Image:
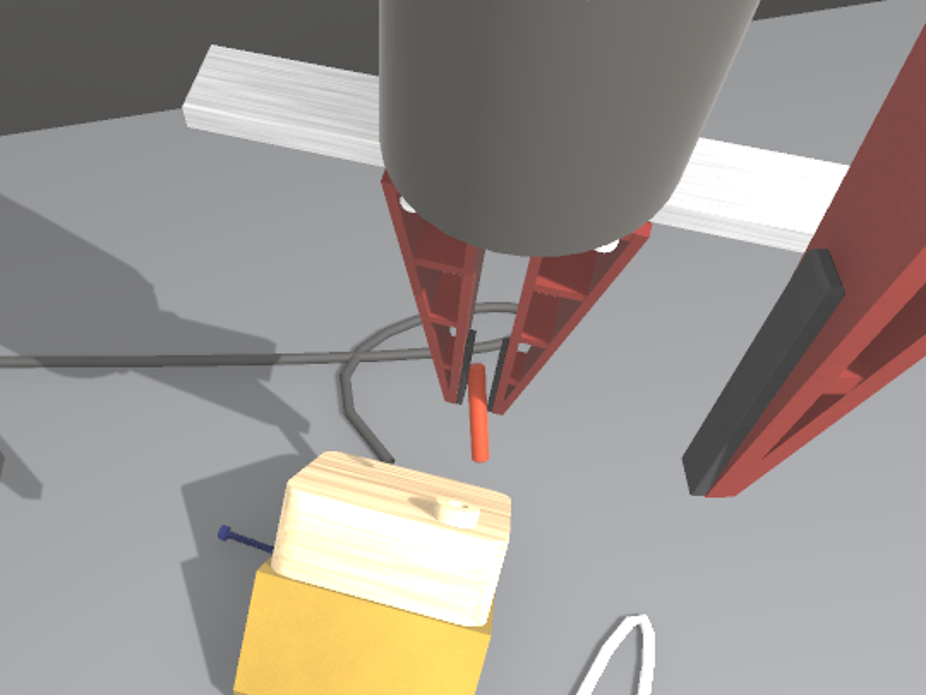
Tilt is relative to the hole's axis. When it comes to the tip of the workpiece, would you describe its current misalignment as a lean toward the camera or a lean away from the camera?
Away
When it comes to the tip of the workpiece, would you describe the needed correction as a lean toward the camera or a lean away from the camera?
Toward
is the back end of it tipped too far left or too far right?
left
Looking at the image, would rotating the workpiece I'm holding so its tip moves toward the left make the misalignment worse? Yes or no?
No
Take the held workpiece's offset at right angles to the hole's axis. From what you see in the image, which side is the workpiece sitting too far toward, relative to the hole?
The right
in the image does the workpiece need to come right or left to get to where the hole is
left
